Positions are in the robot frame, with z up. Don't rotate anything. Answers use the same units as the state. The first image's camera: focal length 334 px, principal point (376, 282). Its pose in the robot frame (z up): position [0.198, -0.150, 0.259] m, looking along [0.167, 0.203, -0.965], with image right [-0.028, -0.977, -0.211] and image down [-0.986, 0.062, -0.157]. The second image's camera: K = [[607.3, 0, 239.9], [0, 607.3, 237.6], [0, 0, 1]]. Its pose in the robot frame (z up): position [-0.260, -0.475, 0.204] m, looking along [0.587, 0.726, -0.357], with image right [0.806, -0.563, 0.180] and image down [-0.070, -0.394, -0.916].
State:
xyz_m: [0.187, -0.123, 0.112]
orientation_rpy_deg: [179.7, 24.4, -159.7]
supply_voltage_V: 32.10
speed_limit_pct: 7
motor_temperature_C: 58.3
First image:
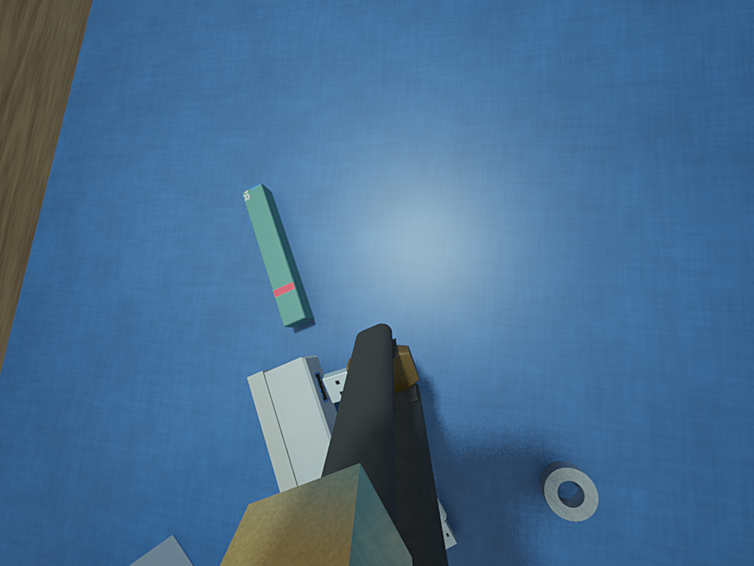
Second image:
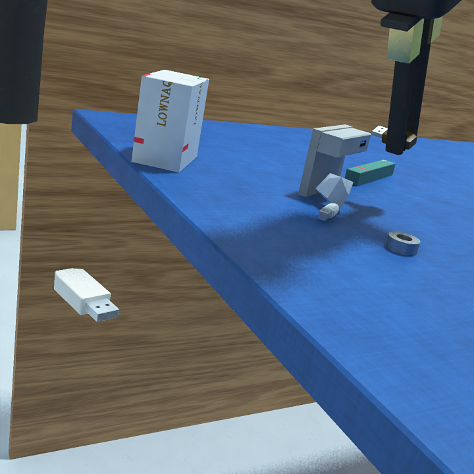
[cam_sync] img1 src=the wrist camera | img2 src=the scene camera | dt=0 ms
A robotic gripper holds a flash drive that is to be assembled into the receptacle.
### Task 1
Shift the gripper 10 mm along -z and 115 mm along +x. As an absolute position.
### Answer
[0.302, -0.123, 0.102]

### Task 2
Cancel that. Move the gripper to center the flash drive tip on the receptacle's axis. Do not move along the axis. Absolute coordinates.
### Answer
[0.189, -0.122, 0.096]
